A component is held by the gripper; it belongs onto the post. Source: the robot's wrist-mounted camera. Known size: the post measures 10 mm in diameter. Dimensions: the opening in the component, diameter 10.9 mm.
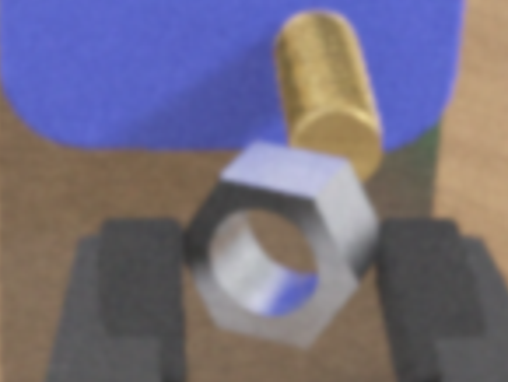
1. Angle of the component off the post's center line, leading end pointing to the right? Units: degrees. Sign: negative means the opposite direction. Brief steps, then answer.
Leading end at (299, 224)
10 mm back along its center line: (257, 270)
If it were straight, that would be at (306, 275)
The difference has a component of 47.4 px to the left
At about 10.9 px/mm, that's 47.4 / 10.9 = 4.3 mm
Its tail end leans asin(4.3 / 10) = 25° that way, so its leading end points to the right
So: 25

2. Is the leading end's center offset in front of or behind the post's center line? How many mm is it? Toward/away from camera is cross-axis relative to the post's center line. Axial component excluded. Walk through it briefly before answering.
Leading end at (299, 224), post at (336, 150)
Gap along the axis ≈ 16.8 mm
Pushed straight on, it lands at (288, 150)
Its miss has a component of 9.2 px toward the viewer
Scale that way ≈ 8.7 px/mm
Offset = 9.2 / 8.7 = 1.1 mm
So: In front, 1.1 mm

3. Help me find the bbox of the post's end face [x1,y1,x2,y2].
[290, 108, 382, 191]

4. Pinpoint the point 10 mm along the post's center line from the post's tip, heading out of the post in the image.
(344, 193)

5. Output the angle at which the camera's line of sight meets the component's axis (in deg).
35 degrees

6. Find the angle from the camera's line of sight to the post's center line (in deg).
26 degrees

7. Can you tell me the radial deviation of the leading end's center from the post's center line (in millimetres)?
5.0 mm
